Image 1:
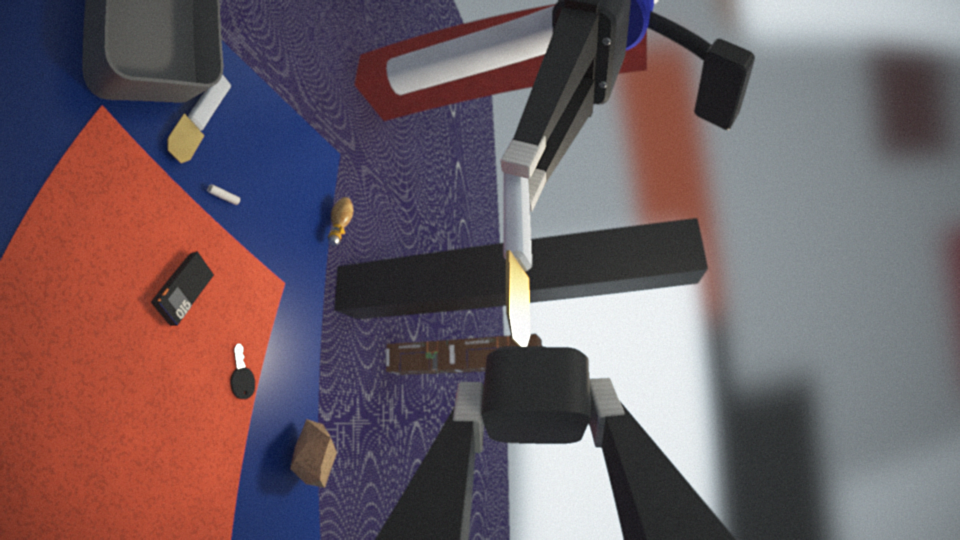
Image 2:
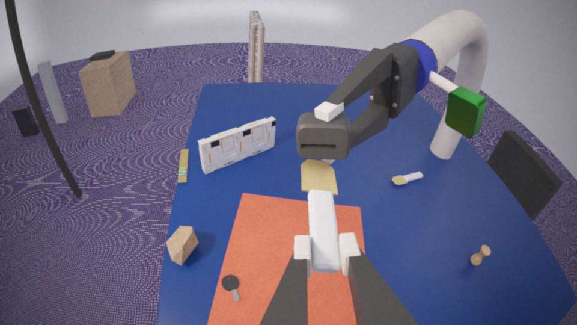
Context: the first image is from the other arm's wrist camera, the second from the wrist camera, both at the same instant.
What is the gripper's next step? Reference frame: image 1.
Swing the grasped putty knife's rear end 3° right and 8° away from the camera, pivoting on its tip. Twist it 15° counterclockwise, as seen from its rear end. Move the grasped putty knife 0.0049 m right. Then slide it straight in.
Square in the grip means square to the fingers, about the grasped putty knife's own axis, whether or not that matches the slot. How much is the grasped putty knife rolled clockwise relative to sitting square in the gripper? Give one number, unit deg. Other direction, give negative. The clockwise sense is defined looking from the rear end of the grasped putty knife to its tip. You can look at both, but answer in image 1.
15
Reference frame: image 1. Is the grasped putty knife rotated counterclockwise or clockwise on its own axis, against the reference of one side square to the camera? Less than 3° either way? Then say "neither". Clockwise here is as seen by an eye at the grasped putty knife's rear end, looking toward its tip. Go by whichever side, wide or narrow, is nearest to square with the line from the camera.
clockwise
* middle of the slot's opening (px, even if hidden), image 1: [530, 373]
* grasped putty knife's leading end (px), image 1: [518, 344]
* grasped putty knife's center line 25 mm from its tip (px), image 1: [518, 285]
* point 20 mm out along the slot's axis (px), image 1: [532, 326]
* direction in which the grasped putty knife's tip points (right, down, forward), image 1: [-0.03, 0.88, -0.48]
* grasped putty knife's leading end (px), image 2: [316, 160]
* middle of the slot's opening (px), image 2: [318, 146]
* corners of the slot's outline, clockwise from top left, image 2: [300, 143], [336, 144], [335, 149], [300, 148]
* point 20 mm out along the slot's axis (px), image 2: [316, 161]
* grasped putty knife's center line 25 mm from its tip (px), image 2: [319, 183]
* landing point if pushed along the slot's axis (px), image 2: [317, 151]
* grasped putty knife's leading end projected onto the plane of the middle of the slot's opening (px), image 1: [517, 373]
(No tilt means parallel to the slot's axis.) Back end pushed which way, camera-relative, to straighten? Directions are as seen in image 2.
Toward the camera.
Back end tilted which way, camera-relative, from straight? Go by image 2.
Away from the camera.
